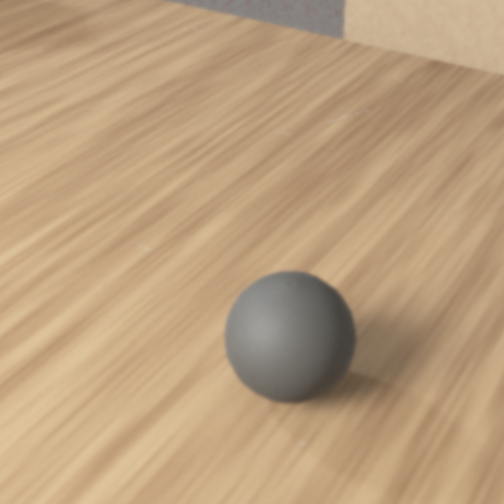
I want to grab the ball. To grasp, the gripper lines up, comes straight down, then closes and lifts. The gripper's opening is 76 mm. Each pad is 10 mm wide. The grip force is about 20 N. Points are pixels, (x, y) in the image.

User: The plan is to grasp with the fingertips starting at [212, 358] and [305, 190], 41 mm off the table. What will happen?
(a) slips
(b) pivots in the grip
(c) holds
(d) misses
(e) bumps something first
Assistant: d
